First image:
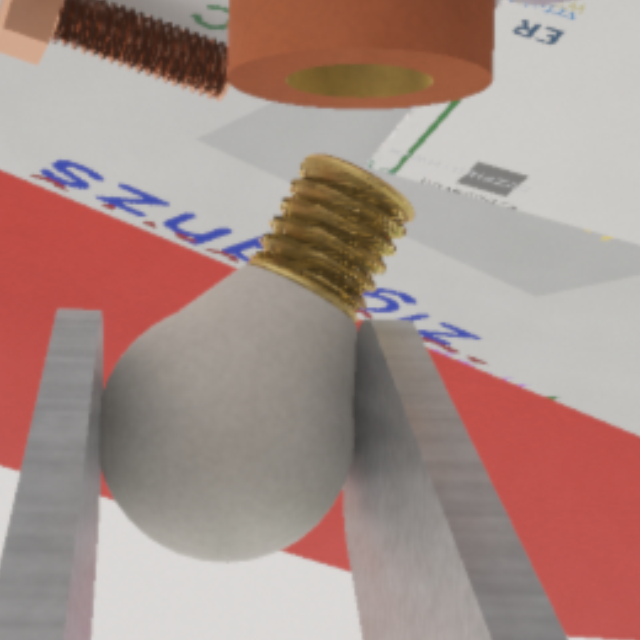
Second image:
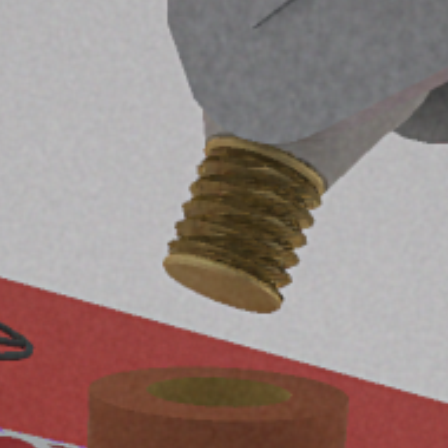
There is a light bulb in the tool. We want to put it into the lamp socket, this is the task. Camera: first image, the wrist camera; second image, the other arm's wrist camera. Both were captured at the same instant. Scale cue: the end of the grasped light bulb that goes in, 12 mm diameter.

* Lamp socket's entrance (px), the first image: (358, 81)
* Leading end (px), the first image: (361, 184)
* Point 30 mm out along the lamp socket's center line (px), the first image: (349, 405)
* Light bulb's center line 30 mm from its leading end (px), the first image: (205, 468)
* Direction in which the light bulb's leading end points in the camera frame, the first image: [0.48, -0.88, 0.05]
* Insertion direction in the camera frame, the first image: [0.03, -1.00, -0.01]
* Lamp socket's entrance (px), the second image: (218, 391)
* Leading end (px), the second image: (220, 289)
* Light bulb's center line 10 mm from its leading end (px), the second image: (258, 186)
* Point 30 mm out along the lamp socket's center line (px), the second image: (235, 45)
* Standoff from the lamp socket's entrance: 9.5 mm
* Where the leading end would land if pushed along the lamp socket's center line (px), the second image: (215, 392)
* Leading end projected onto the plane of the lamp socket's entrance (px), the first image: (364, 81)
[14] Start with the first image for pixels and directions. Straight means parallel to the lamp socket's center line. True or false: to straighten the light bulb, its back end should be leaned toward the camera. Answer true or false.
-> false
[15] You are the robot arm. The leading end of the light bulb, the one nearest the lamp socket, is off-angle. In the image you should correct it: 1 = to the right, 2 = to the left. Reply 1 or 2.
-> 2
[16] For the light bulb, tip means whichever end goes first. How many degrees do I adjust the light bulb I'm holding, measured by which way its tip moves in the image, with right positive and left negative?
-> -26.6°
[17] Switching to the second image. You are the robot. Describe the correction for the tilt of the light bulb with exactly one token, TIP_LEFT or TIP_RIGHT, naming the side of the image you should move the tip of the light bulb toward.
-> TIP_RIGHT
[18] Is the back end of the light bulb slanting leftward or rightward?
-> It slants rightward.
